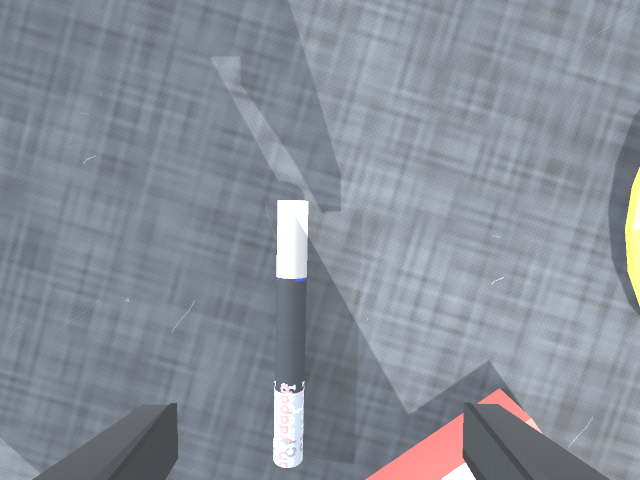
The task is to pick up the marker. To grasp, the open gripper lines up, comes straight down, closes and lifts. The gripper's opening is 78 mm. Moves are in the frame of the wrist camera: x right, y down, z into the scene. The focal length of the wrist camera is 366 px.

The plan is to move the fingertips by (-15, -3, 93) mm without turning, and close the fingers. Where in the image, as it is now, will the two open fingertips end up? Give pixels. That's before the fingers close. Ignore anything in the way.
(217, 333) and (365, 333)

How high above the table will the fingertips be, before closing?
11 mm

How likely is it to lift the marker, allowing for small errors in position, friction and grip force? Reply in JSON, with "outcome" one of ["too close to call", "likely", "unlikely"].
{"outcome": "too close to call"}

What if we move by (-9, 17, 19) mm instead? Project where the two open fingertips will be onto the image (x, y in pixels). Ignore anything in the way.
(173, 453) and (413, 453)

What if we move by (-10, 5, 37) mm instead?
(191, 392) and (398, 392)

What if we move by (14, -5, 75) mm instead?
(268, 337) and (431, 337)

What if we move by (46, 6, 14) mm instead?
(342, 425) and (591, 425)

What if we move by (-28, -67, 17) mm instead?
(112, 195) and (355, 194)

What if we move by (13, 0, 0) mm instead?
(224, 430) and (509, 429)

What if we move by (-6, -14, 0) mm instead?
(157, 380) and (441, 380)

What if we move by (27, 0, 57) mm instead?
(292, 361) and (474, 361)
